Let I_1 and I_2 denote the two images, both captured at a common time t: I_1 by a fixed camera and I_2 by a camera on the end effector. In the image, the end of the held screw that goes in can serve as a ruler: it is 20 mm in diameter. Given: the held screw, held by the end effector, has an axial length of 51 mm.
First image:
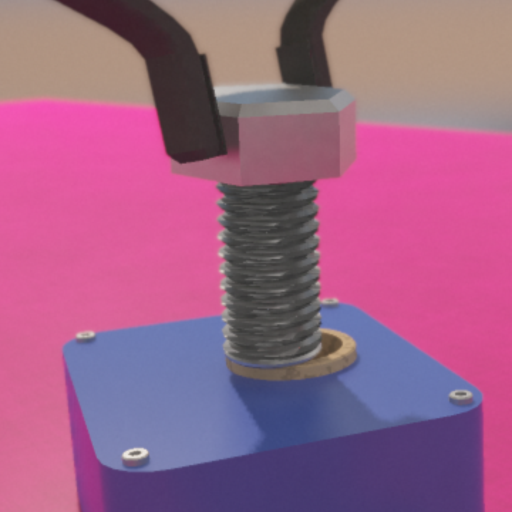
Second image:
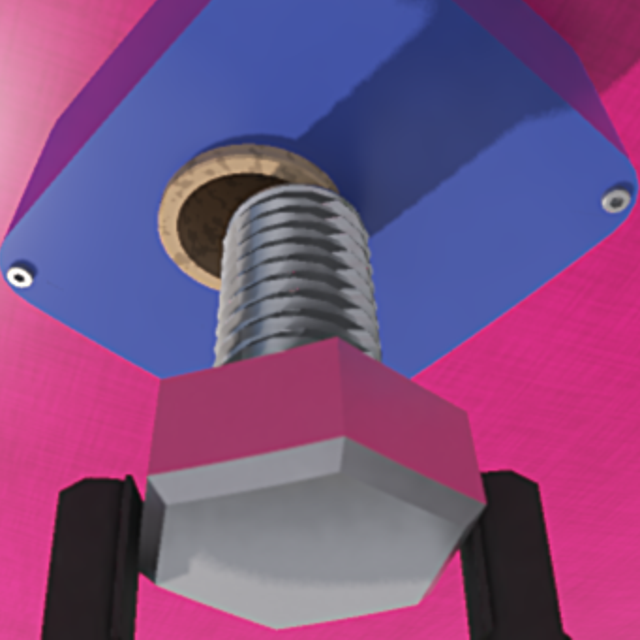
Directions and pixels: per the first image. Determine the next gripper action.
Tilt the held screw's rear end 3° further from the camera, pivoting on its tip. Shift the held screw 3.6 mm to the right and 5.1 mm further from the camera. Then slide it straight in.
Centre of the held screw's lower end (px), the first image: (273, 351)
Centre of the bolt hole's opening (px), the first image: (290, 345)
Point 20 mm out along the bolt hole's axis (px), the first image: (285, 249)
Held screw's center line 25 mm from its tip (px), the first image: (269, 228)
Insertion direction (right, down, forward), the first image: [0.03, 0.98, 0.21]
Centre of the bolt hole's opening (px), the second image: (251, 232)
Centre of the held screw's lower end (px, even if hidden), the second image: (296, 237)
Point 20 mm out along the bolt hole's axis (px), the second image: (241, 339)
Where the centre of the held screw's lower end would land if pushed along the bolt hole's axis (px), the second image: (296, 234)
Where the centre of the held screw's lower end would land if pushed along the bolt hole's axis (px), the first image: (273, 354)
